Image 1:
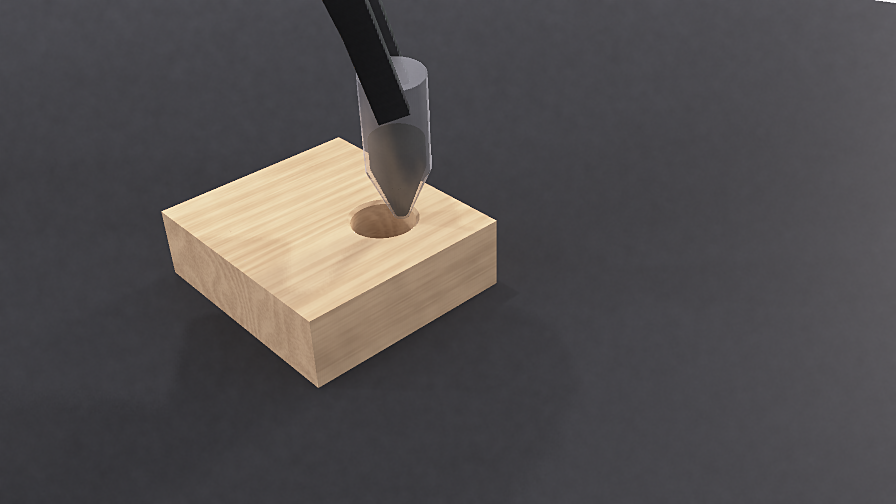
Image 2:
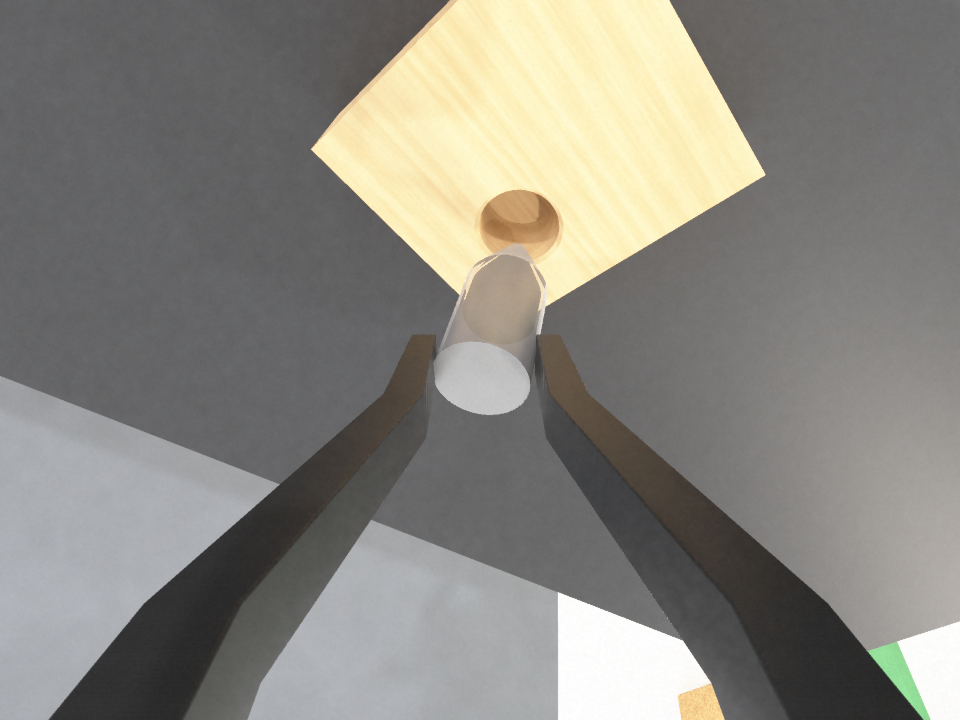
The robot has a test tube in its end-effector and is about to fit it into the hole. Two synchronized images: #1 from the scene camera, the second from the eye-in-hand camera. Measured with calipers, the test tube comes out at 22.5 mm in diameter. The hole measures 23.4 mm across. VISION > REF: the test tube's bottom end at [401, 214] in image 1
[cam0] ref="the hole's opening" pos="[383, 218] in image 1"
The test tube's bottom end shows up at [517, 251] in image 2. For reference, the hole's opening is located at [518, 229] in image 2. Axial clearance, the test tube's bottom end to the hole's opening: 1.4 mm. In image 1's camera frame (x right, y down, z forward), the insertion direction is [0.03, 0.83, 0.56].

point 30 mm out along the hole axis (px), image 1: [377, 142]
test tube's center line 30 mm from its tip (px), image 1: [396, 142]
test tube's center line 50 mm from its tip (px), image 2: [485, 363]
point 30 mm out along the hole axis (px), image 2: [513, 289]
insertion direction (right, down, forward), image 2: [0.09, -0.67, 0.74]
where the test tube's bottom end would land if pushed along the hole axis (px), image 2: [517, 249]
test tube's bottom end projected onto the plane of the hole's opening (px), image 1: [401, 217]
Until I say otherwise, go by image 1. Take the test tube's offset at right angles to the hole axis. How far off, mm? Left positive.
-6.6 mm
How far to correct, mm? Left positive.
6.6 mm
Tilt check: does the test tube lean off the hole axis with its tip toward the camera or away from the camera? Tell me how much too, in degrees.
away, 6°
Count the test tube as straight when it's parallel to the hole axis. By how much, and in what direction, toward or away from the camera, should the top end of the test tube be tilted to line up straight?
6° away from the camera
